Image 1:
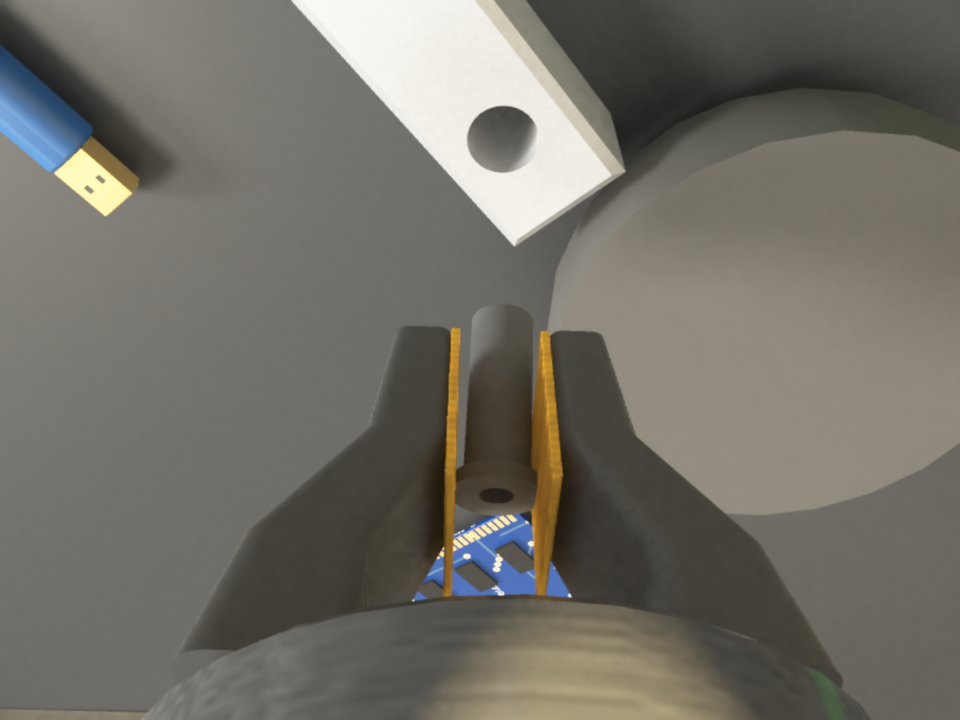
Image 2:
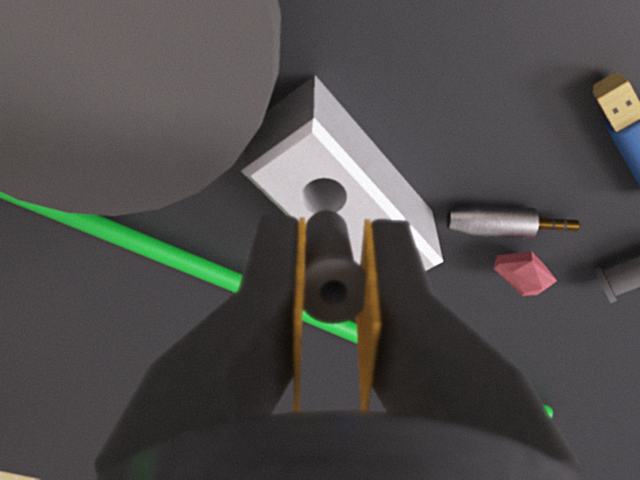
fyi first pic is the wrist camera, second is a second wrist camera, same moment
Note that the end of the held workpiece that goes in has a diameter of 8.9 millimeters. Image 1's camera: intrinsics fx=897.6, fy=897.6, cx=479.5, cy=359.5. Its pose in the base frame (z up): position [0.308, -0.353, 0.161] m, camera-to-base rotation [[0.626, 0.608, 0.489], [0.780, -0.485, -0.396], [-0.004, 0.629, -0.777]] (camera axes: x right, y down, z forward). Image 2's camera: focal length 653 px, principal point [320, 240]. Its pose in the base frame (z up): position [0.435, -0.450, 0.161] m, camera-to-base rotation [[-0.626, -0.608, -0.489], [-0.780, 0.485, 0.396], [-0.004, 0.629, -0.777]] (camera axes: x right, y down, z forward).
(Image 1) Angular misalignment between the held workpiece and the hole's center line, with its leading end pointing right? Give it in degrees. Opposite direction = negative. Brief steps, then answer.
Leading end at [502, 322]
20 mm back along its center line: [498, 443]
If it were straight, that would be at [505, 416]
The difference has a component of 8.1 px left
At about 7.71 px/mm, that's 8.1 / 7.71 = 1.1 mm
Its back end leans asin(1.1 / 20) = 3° that way, so its leading end points right
Answer: 3
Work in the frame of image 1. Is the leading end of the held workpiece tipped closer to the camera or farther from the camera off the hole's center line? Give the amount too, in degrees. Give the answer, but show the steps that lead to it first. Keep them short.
If it were straight, the held workpiece would be seen about 37° from end-on
It's seen about 53° from end-on
Its back end leans 53 - 37 = 16° farther from the camera, so its leading end points closer to the camera
Answer: 16° closer
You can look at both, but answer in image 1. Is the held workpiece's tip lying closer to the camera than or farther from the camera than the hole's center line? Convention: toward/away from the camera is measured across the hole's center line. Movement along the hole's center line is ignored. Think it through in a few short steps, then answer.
Image 1: leading end at [502, 322], hole at [502, 140]
Image 2: leading end at [326, 230], hole at [324, 197]
Let g be the gap along the axis, d the offset away from image 1's camera, and s the offset to the right in image 1
s ≈ -0.9 mm
In image 1 it looks 25.6 mm out along the axis: 0.43 g + 0.9 d + 0.01 s = 25.6
In image 2 it looks 6.8 mm out along the axis: 0.58 g - 0.82 d + 0.03 s = 6.8
Solving: g = 31.0 mm, d = 13.6 mm
Answer: Farther
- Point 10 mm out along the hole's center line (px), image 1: [504, 168]
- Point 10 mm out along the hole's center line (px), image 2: [324, 220]
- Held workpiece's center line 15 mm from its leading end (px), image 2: [329, 261]
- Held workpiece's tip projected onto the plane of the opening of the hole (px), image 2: [325, 150]
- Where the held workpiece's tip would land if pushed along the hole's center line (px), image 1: [499, 214]
